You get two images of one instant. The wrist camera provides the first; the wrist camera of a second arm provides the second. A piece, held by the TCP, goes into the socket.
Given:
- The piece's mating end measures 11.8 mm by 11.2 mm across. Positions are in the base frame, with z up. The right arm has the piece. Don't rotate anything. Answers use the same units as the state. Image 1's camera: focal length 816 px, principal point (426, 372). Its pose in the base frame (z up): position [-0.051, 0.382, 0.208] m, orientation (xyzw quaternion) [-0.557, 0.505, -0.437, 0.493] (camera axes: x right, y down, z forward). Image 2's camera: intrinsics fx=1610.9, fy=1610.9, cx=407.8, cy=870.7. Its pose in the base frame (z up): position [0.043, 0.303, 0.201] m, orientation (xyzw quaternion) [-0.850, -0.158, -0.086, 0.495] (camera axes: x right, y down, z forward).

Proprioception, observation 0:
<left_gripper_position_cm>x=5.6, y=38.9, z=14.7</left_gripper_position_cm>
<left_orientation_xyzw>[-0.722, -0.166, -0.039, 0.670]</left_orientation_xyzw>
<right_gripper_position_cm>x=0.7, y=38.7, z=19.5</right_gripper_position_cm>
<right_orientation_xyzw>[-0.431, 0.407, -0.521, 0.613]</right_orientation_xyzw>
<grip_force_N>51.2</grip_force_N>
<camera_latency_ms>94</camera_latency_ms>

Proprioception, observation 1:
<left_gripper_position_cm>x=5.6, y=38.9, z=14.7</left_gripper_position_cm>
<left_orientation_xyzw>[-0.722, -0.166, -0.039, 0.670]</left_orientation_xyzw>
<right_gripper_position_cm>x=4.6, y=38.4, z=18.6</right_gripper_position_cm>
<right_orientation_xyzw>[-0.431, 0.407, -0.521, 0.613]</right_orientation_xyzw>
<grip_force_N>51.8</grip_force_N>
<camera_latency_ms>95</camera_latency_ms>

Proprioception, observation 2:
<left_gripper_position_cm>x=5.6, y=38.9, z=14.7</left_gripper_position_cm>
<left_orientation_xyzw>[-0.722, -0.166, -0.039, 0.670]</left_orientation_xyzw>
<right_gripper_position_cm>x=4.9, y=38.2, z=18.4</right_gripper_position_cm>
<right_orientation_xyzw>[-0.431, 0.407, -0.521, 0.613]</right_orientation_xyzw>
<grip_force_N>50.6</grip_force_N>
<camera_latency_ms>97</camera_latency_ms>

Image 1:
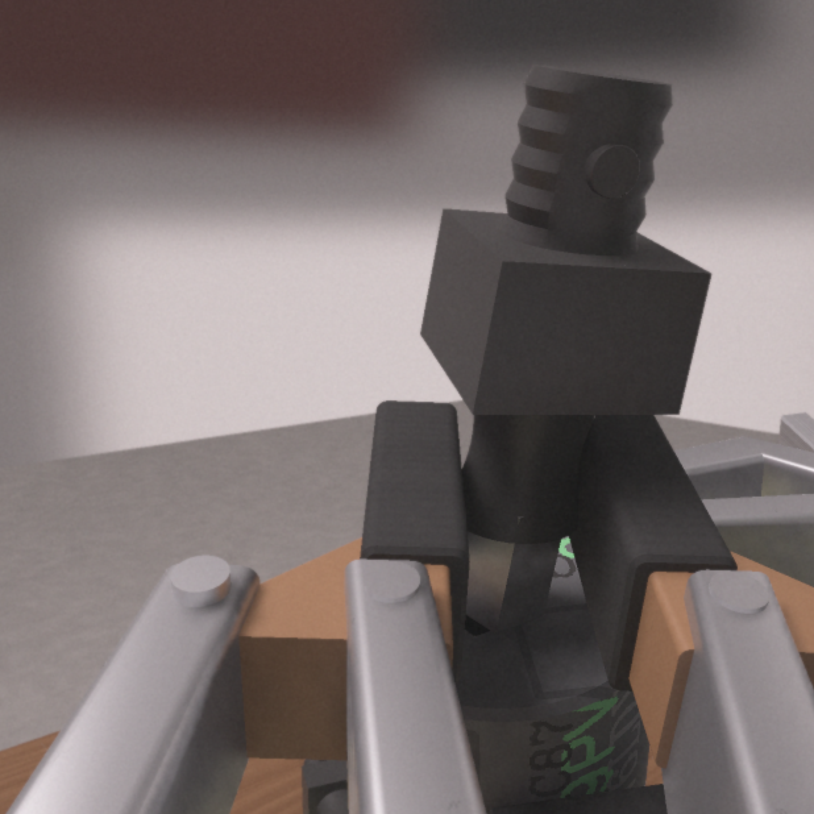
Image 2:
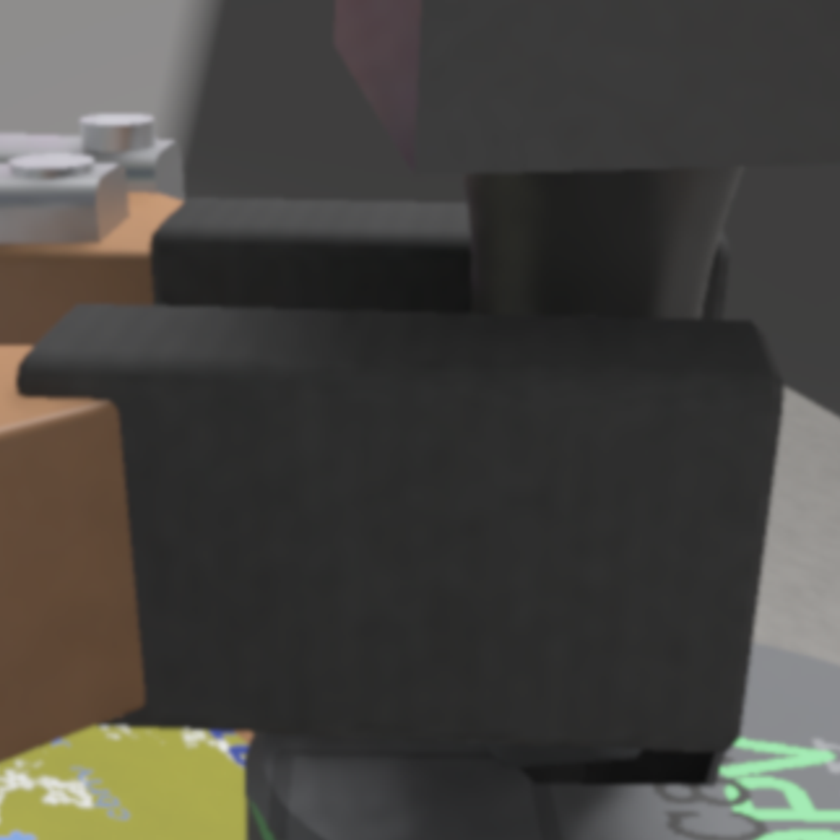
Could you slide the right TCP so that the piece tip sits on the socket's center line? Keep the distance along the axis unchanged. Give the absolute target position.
x=5.2, y=38.3, z=18.5
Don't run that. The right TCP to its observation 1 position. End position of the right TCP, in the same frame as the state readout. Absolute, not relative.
x=4.6, y=38.4, z=18.6
